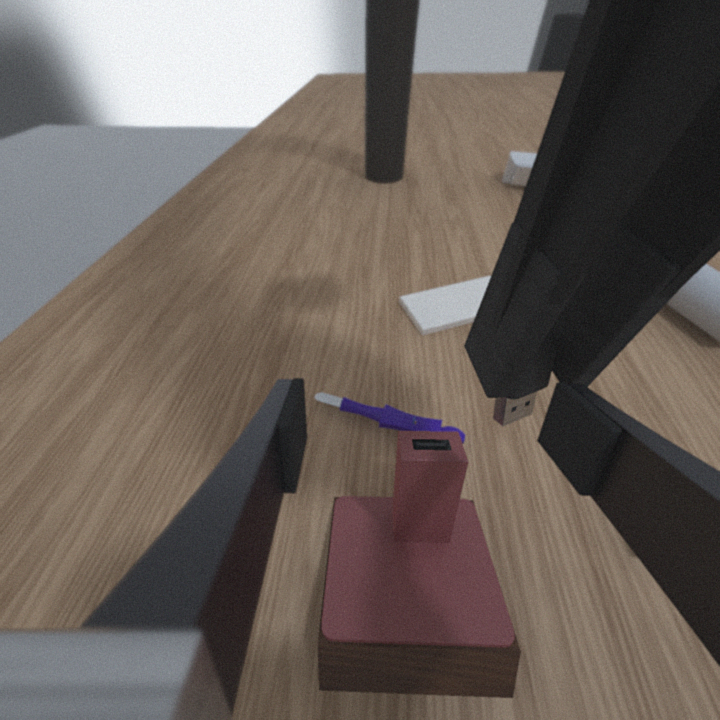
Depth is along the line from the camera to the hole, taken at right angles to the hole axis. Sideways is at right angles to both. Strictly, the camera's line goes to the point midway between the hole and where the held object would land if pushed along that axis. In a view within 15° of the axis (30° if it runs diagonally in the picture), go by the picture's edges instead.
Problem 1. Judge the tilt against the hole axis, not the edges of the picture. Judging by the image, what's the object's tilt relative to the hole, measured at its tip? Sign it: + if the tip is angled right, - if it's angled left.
5°
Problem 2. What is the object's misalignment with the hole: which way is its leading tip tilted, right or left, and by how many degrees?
Right, 5 degrees
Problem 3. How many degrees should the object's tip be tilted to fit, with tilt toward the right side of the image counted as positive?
-5°
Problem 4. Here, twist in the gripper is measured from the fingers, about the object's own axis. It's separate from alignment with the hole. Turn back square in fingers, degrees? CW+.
+17°
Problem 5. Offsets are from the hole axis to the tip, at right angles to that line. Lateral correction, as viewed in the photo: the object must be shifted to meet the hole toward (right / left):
Left
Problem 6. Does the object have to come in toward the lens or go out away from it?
in
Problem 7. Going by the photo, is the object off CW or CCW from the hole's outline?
It's off 25° CCW.
